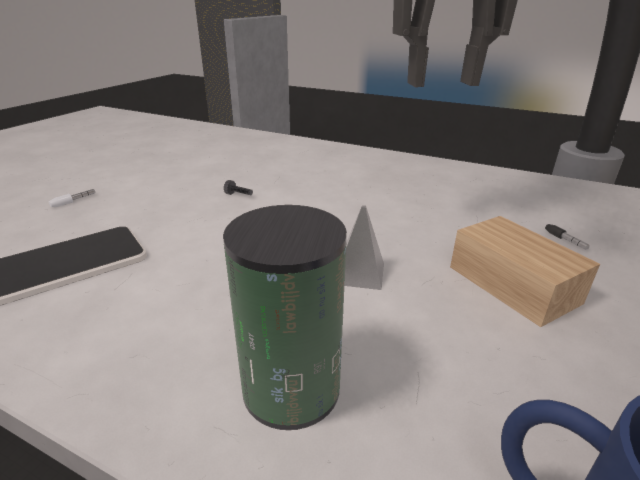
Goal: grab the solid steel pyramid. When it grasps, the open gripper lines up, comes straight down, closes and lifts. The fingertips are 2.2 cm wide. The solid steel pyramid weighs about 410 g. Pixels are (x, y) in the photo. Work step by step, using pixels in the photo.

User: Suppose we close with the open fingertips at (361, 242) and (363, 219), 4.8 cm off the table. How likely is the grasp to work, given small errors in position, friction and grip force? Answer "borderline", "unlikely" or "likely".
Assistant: Way in: clear.
The fingers overlap it by 2.3 cm from their tips.
Width at the pads: 1.7 cm
Once gripped, the pads press on it about 15° from head-on.
Weight: about 410 g
Center of mass: (360, 256), 0.0 cm horizontally from the middle of where it's gripped
The pads can hold that.
Answer: likely
